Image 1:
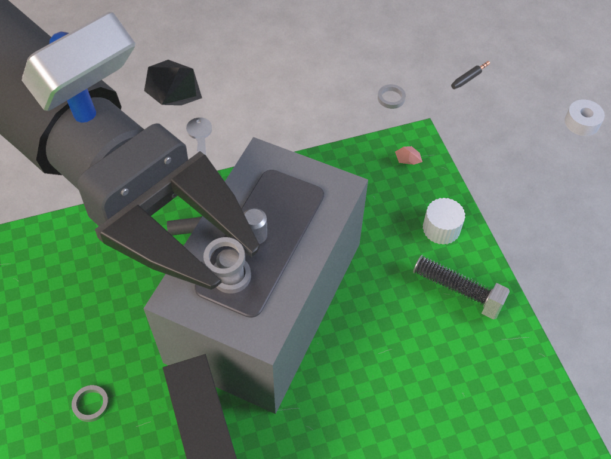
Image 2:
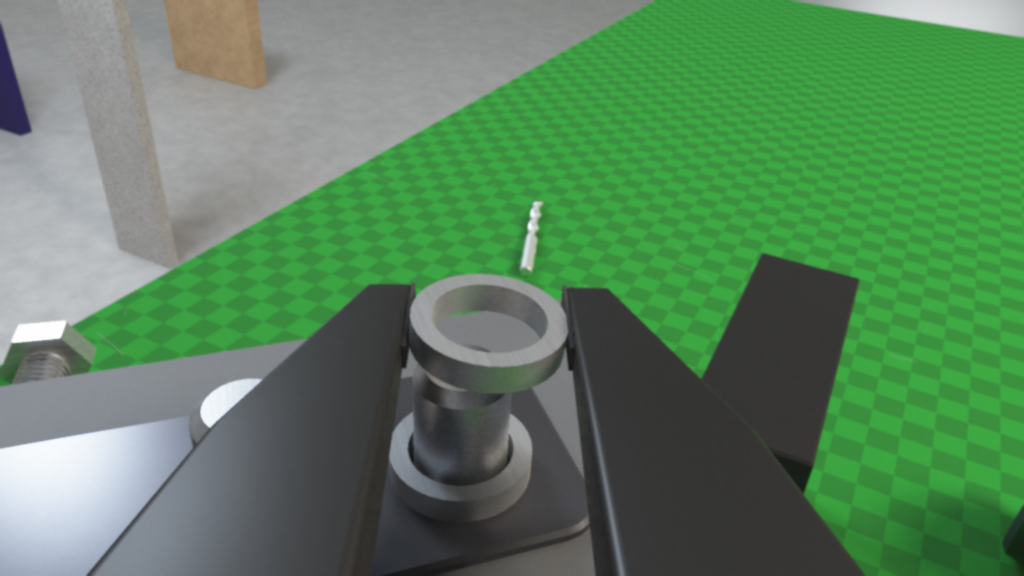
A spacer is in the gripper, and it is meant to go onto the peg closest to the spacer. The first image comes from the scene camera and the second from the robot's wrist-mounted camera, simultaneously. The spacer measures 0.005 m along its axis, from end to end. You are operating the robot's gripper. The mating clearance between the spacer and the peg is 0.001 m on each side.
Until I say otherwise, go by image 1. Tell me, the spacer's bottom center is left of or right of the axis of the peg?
left

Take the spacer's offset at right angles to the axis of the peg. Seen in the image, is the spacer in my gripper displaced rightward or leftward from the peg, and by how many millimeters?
Leftward, 2 mm

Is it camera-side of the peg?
Yes.

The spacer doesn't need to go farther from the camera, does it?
Yes, it does.

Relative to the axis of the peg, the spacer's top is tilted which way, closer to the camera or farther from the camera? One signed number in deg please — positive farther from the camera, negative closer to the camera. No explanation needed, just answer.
-2

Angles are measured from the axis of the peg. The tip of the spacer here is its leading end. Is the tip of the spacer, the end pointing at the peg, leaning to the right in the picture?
Yes

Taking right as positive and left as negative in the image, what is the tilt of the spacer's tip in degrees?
3°
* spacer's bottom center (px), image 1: [225, 259]
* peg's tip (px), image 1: [229, 258]
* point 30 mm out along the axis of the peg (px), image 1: [225, 231]
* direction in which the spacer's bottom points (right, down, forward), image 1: [0.03, 0.50, 0.86]
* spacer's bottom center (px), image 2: [486, 343]
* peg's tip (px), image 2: [462, 366]
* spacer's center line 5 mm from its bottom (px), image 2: [489, 317]
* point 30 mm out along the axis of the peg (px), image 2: [467, 197]
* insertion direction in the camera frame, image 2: [-0.05, 0.84, 0.54]
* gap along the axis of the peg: 4 mm
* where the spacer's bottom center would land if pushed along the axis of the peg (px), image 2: [485, 364]
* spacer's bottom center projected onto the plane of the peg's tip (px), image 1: [225, 262]

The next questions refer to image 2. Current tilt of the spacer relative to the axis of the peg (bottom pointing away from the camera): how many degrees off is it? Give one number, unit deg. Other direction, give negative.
0

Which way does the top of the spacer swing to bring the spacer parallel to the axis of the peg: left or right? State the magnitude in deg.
left, 4°

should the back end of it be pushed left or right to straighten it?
left
